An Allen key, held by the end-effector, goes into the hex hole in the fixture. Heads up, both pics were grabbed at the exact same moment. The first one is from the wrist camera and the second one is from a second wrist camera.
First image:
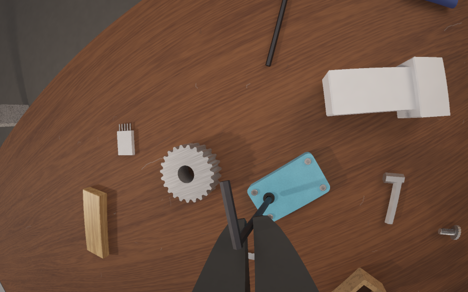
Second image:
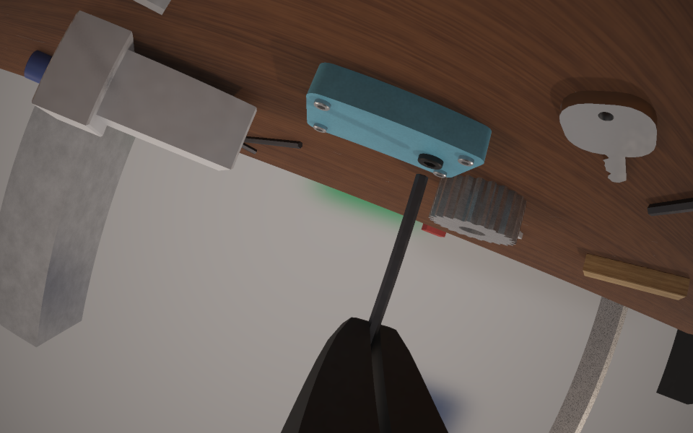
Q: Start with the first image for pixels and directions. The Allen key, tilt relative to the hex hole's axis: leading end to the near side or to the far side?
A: far side
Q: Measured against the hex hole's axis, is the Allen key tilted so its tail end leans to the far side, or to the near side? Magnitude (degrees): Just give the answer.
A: near side, 2°
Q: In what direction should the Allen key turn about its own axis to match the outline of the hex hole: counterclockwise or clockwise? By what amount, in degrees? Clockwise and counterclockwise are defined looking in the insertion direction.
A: Unclear from this view: probably between 1° clockwise and 32° counterclockwise. A closer look or another angle would help.
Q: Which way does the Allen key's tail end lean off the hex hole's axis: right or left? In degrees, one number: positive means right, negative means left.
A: -6
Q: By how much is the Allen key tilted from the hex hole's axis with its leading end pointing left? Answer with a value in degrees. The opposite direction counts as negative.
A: -6
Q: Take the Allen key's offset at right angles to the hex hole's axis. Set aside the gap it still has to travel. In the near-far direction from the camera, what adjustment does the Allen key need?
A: Move it farther from the camera.
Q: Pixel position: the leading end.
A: (269, 199)
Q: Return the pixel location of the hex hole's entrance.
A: (268, 198)
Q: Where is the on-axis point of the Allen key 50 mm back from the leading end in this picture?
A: (254, 220)
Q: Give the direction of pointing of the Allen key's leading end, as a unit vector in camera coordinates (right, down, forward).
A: [0.32, -0.02, 0.95]
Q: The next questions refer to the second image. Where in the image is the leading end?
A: (422, 175)
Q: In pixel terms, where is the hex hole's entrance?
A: (429, 164)
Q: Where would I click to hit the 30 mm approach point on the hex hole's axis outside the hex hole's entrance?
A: (403, 246)
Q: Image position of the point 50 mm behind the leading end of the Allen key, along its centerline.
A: (378, 311)
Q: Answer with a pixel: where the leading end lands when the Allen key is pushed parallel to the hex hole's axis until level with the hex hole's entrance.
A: (426, 163)
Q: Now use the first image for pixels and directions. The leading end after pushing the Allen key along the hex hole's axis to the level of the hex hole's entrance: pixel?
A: (269, 197)
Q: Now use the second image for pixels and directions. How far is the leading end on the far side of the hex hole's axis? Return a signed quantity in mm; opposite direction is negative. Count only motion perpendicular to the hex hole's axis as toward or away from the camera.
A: 0.2
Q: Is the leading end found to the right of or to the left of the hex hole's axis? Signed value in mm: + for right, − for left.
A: -1.3
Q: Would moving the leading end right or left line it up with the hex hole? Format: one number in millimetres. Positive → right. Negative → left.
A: 1.3
